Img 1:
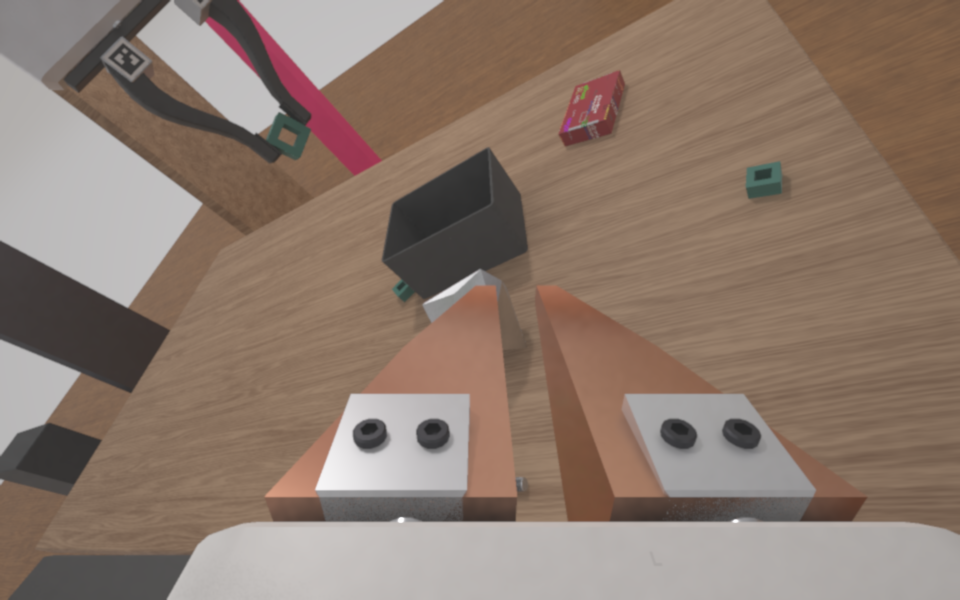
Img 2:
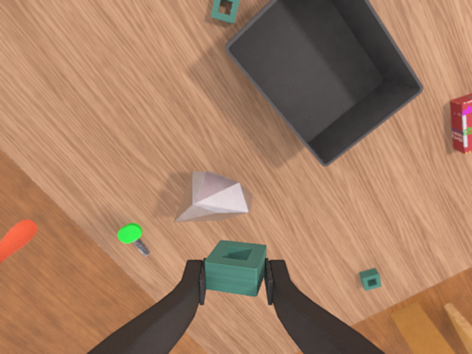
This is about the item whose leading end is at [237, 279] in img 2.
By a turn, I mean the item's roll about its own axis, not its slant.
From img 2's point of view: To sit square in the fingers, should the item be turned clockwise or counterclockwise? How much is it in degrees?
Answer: Counterclockwise, 15 degrees
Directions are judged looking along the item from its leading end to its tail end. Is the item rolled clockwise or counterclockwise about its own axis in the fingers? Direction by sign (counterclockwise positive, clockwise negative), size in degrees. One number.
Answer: 15
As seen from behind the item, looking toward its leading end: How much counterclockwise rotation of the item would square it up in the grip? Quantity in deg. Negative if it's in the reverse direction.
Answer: 15
